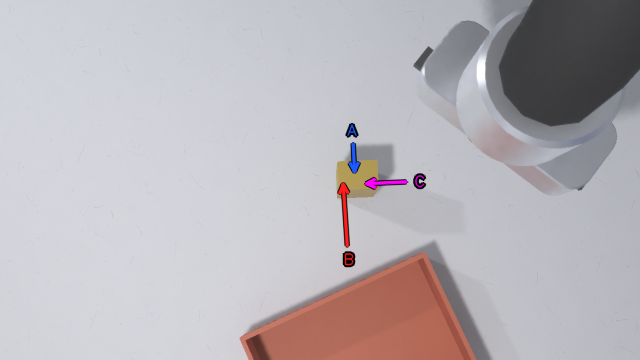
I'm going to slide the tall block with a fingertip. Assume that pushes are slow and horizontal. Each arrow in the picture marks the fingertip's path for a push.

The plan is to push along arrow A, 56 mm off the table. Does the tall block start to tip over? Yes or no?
Yes
